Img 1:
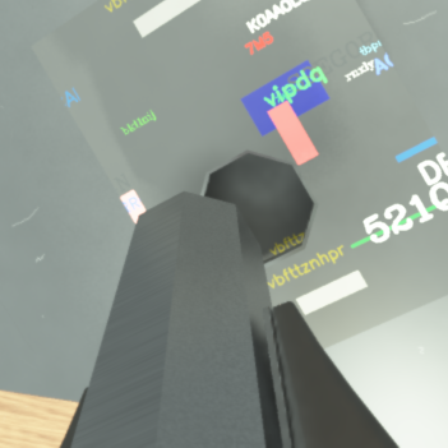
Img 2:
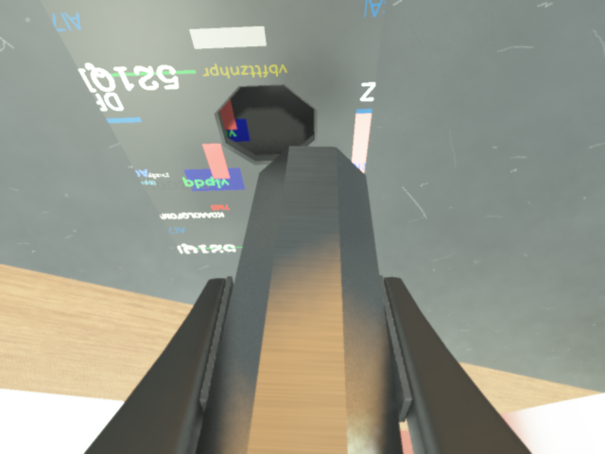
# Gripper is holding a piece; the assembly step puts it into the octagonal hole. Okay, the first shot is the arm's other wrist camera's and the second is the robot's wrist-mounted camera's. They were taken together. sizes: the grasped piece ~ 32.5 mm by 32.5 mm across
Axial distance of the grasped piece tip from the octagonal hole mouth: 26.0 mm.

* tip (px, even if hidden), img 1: (193,251)
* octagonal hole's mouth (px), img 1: (255,210)
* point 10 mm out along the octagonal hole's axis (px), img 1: (253,219)
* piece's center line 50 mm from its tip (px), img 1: (185,397)
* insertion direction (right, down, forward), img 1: [0.19, -0.14, 0.97]
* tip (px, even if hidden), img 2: (312,190)
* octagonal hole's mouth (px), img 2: (267,128)
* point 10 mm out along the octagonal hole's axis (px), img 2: (266,148)
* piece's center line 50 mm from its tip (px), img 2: (306,325)
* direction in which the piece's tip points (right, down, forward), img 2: [0.05, -0.67, 0.74]
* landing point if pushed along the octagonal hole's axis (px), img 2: (310,135)
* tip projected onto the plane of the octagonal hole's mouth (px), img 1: (207,222)
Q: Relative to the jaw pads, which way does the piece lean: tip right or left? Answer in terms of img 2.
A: right
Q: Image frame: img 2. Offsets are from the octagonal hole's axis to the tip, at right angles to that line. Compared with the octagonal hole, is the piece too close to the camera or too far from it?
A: Too far
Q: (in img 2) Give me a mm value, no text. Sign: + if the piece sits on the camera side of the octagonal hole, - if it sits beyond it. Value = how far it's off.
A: -2
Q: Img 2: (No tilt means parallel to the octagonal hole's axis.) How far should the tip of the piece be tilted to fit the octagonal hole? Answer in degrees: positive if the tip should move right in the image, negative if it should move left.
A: -3°
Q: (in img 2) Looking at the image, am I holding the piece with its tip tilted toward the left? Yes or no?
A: No
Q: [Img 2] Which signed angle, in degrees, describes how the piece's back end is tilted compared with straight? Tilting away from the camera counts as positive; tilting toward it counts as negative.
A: -12°
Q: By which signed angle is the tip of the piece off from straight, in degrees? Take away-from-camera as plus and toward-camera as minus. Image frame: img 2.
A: +12°
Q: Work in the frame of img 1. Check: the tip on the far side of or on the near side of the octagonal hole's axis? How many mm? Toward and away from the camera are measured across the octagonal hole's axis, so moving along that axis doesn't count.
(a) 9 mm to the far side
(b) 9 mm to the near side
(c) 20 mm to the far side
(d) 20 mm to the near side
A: a
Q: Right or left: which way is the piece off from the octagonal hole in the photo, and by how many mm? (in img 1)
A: Left, 12 mm
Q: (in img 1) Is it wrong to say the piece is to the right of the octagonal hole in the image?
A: Yes
